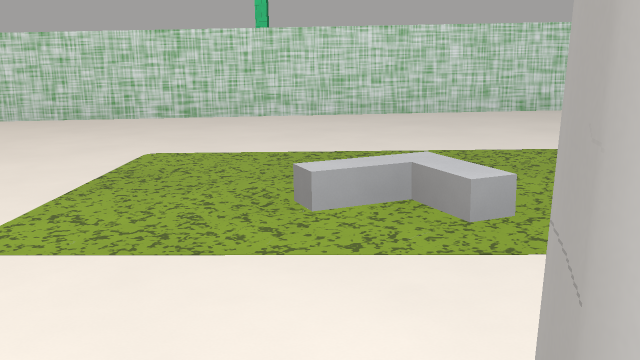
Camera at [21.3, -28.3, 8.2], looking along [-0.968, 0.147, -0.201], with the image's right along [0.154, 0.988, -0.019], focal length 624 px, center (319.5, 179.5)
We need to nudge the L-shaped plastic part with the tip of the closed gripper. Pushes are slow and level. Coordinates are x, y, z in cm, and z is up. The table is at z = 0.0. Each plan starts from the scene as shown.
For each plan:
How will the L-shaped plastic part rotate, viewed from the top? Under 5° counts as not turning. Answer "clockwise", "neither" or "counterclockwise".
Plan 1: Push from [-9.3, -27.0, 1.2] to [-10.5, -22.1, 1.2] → neither
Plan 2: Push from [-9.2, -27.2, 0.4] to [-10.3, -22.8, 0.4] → neither
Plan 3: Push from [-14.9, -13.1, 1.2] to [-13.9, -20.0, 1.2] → counterclockwise
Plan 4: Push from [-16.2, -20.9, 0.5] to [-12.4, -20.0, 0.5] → counterclockwise
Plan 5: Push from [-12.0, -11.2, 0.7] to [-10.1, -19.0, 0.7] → clockwise
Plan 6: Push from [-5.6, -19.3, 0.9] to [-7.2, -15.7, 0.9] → counterclockwise
